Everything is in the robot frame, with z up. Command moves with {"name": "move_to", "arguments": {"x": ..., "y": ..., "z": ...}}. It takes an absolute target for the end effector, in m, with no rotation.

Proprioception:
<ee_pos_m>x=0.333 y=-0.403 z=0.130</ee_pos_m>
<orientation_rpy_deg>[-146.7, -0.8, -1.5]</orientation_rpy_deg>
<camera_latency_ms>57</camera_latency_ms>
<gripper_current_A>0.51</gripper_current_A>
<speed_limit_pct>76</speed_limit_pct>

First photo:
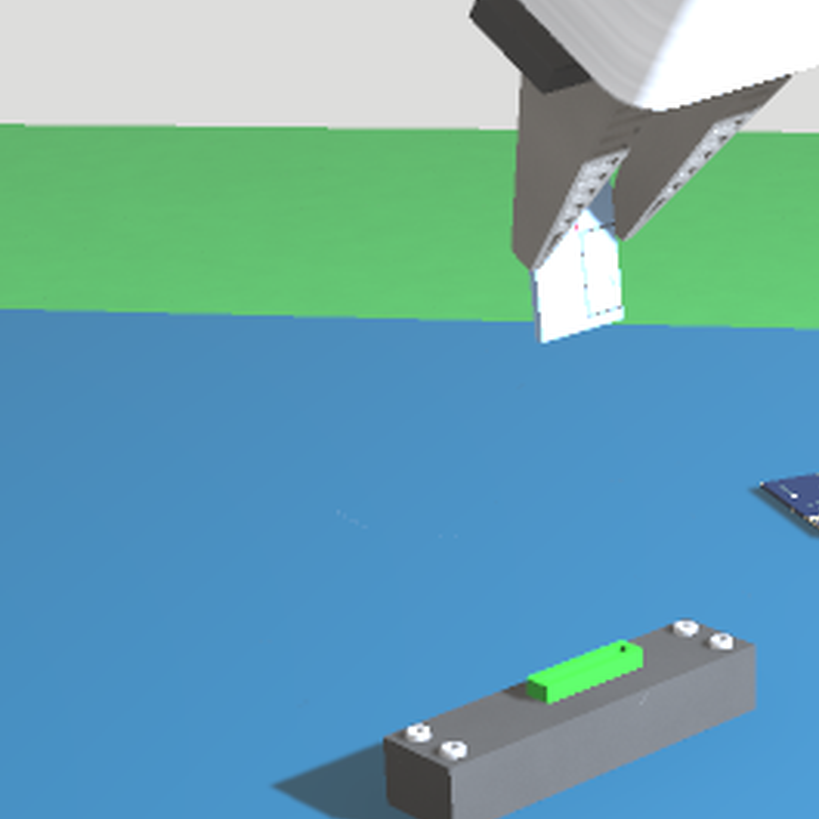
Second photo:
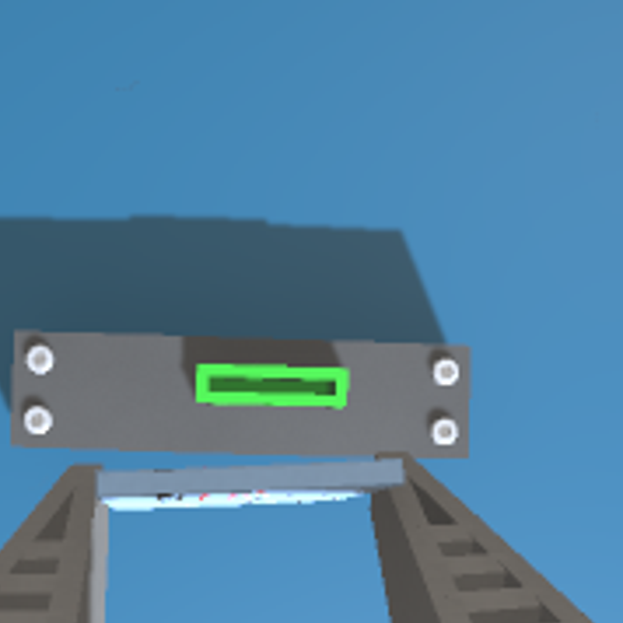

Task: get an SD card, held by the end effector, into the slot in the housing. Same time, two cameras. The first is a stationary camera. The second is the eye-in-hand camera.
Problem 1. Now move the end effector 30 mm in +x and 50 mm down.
{"name": "move_to", "arguments": {"x": 0.363, "y": -0.403, "z": 0.080}}
